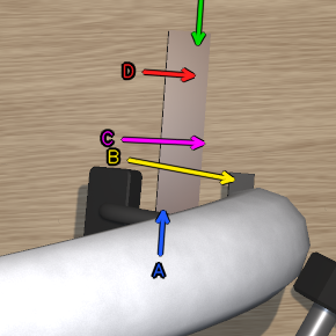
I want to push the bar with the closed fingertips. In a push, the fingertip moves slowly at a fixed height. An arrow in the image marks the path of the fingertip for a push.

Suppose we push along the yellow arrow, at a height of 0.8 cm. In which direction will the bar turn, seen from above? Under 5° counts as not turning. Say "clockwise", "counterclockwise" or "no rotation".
counterclockwise
